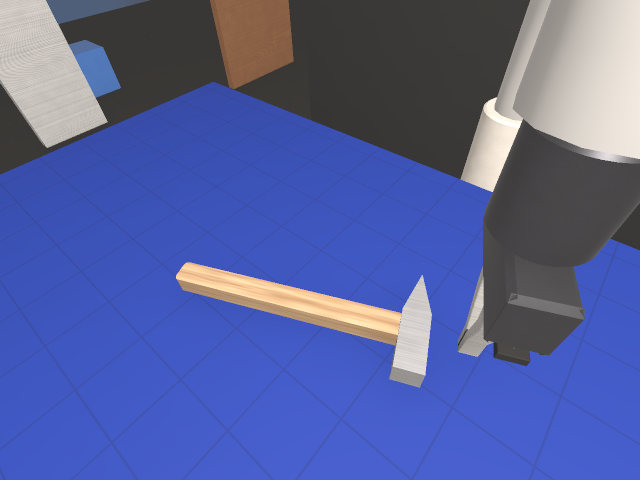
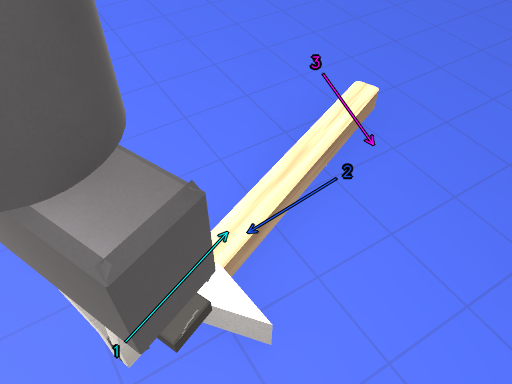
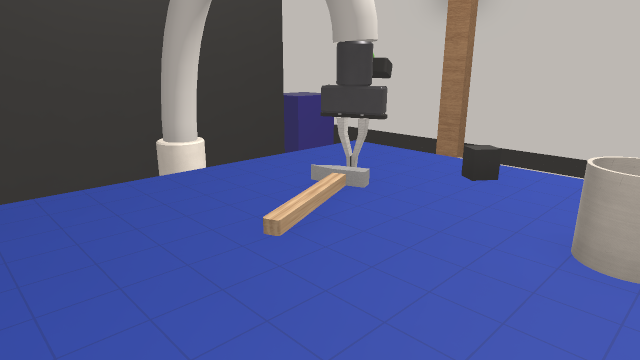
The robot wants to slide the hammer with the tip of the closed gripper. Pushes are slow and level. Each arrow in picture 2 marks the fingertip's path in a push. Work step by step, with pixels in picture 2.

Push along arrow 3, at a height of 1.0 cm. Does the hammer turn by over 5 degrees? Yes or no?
Center of mass: (206, 261)
Path: (323, 74) to (373, 144)
Looking along the push, its line passes 12.7 cm left of the center of mass.
Pushing on the left turns it clockwise.
Answer: Yes
